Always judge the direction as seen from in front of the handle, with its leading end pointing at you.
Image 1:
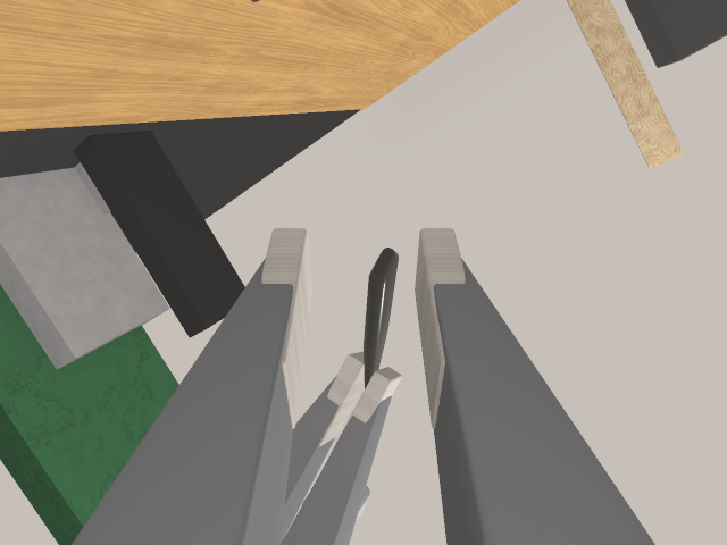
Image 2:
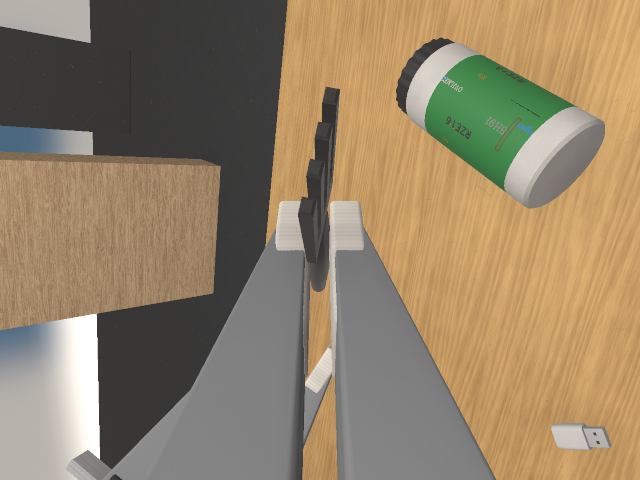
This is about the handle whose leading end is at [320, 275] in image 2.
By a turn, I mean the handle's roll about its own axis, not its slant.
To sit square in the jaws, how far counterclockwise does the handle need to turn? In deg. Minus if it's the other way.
-11

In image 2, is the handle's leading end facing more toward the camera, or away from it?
Away
